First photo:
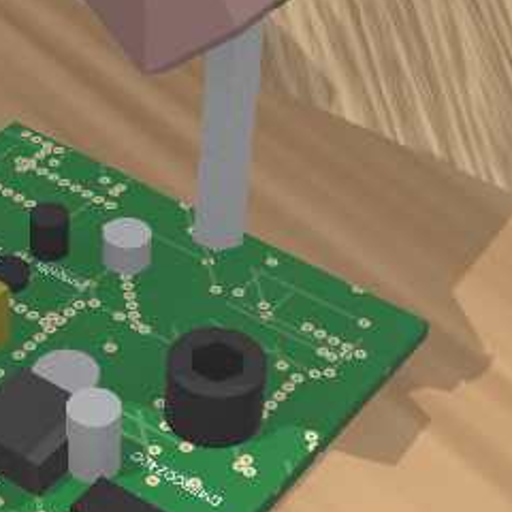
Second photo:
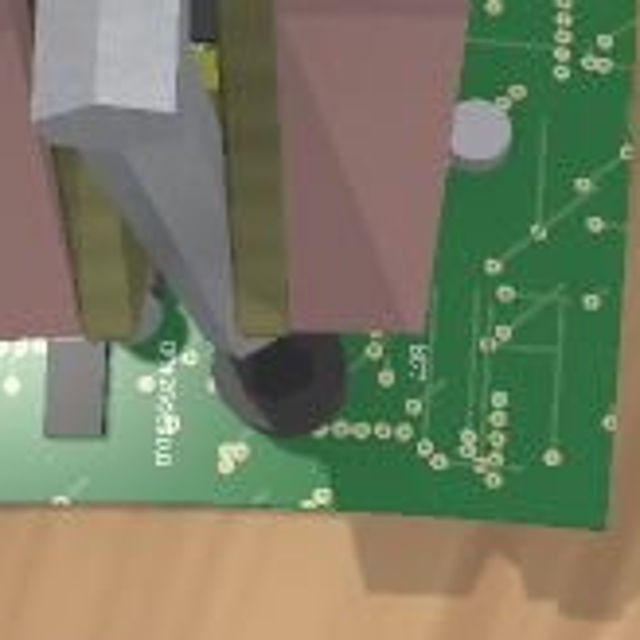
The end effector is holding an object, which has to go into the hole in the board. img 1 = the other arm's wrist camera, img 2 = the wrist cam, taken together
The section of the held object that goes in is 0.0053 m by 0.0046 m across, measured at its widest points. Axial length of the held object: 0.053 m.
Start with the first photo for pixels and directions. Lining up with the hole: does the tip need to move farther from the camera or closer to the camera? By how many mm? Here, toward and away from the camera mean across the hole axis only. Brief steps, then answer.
Tip at (217, 236), hole at (217, 361)
Gap along the axis ≈ 16.4 mm
Pushed straight in, it lands at (207, 363)
Its miss has a component of 3.2 px closer to the camera
Scale that way ≈ 6.88 px/mm
Offset = 3.2 / 6.88 = 0.5 mm
Answer: 0.5 mm farther

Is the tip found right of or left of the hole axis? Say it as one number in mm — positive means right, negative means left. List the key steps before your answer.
Tip at (217, 236), hole at (217, 361)
Gap along the axis ≈ 16.4 mm
Pushed straight in, it lands at (207, 363)
Its miss has a component of 10.0 px left
Scale that way ≈ 9.98 px/mm
Offset = 10.0 / 9.98 = 1.0 mm
Answer: -1.0
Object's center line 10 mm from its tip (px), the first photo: (225, 148)
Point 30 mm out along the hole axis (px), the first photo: (239, 115)
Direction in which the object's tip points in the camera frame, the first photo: [-0.08, 0.76, 0.64]
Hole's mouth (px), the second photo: (278, 365)
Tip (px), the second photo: (241, 322)
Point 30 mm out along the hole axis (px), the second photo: (228, 293)
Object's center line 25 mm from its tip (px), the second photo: (198, 232)
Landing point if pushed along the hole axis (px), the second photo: (266, 358)

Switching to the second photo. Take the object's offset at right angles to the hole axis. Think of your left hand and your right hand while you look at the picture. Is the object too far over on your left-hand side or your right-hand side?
It's too far over on the left-hand side.
